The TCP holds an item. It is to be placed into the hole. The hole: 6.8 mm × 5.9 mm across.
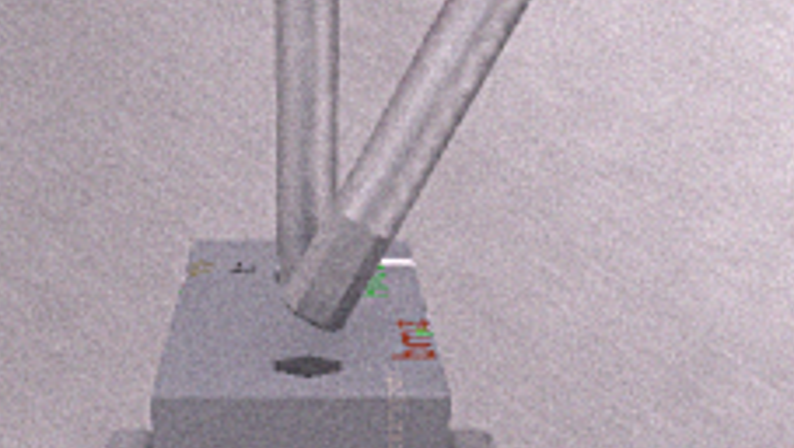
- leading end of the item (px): (309, 317)
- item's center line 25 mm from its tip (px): (448, 69)
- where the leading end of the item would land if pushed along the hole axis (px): (308, 342)
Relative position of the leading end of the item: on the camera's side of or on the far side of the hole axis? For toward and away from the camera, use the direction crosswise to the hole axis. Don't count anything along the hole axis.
far side
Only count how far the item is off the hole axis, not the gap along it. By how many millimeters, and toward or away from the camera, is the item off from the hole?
6 mm away from the camera.
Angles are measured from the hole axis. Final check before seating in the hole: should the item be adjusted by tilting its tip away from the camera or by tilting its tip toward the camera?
It should be adjusted by tilting its tip 4° away from the camera.
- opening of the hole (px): (307, 363)
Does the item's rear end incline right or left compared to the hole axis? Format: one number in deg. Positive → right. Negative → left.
29
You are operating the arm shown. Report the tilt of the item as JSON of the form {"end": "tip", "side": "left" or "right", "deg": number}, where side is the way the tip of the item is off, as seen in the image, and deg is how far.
{"end": "tip", "side": "left", "deg": 29}
